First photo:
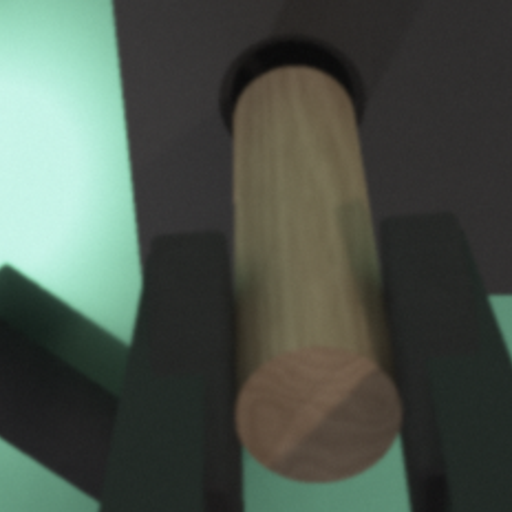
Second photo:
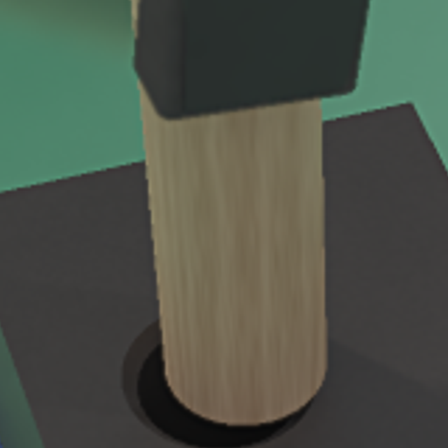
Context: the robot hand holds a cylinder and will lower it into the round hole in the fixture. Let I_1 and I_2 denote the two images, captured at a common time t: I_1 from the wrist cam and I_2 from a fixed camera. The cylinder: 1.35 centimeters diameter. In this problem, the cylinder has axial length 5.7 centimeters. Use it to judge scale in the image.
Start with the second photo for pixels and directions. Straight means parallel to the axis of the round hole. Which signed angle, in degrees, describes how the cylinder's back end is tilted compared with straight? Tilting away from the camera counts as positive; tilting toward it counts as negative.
+2°
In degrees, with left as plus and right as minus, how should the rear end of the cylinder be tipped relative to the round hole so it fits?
-3°
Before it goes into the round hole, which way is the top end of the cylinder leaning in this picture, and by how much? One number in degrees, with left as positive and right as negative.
3°
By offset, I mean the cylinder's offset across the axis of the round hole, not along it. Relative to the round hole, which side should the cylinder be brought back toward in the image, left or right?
Left
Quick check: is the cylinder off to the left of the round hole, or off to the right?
It's off to the right.
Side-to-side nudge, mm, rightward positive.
-2 mm
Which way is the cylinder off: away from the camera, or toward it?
away
